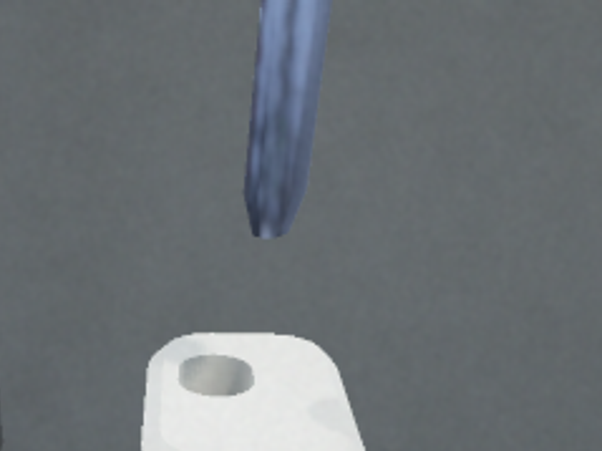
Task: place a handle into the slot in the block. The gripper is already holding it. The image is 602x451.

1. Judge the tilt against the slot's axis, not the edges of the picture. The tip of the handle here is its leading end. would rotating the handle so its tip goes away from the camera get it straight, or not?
yes
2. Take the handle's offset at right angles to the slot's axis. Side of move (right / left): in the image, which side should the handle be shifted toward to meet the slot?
Left
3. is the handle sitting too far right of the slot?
yes
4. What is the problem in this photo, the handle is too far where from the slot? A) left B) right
B
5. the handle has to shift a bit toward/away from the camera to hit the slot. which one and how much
away, 1.9 mm
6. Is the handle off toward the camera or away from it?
toward
